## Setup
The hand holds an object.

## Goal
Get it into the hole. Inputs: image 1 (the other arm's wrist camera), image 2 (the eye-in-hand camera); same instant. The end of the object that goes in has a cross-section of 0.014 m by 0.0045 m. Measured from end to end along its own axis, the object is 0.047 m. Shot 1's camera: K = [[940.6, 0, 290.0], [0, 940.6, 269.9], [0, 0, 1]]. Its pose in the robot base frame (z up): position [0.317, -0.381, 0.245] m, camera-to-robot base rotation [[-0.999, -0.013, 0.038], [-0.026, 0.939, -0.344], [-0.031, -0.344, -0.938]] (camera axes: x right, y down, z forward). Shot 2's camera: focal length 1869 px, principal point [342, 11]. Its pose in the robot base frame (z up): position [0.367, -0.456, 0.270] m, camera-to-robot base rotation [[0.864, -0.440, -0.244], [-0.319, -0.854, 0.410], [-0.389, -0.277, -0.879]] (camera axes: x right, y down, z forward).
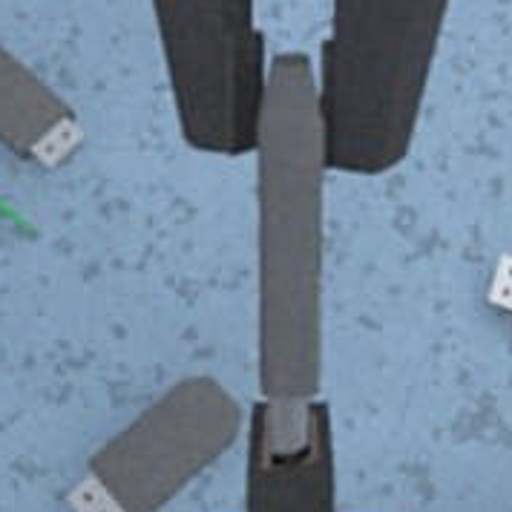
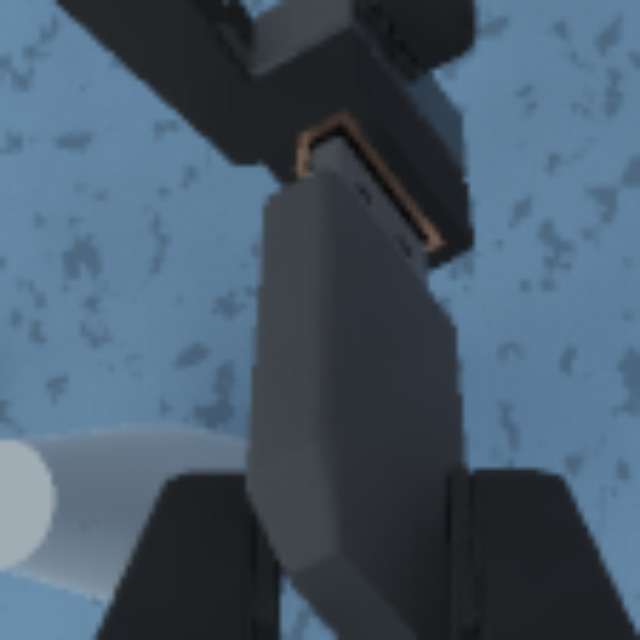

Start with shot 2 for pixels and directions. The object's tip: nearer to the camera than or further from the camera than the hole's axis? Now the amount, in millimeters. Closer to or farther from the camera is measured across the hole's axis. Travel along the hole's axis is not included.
Nearer, 0.3 mm

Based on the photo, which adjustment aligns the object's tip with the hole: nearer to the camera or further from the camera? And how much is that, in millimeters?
Further, 0.3 mm

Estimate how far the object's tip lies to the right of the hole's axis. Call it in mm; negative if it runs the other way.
-0.1

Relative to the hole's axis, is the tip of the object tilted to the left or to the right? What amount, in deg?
0°

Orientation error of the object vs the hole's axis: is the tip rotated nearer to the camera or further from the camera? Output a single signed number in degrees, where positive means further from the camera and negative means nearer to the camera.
0

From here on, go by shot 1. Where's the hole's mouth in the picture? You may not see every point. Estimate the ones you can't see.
[290, 436]

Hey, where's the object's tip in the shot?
[289, 426]

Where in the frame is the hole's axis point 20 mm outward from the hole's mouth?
[290, 294]

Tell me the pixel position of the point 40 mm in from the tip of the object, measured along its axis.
[290, 122]

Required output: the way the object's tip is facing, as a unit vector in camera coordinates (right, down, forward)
[0.00, 0.94, 0.33]

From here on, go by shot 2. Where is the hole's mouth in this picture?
[362, 195]

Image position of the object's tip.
[361, 202]

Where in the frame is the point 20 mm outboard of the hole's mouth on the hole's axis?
[364, 341]

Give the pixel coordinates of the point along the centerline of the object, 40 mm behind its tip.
[364, 541]

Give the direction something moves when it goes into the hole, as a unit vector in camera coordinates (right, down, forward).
[0.00, -0.48, 0.88]

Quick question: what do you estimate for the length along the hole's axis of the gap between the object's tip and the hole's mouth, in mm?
1.6 mm

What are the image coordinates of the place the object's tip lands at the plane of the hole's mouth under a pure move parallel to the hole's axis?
[361, 192]

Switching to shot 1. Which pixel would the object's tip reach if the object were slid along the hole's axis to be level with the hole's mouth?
[289, 437]
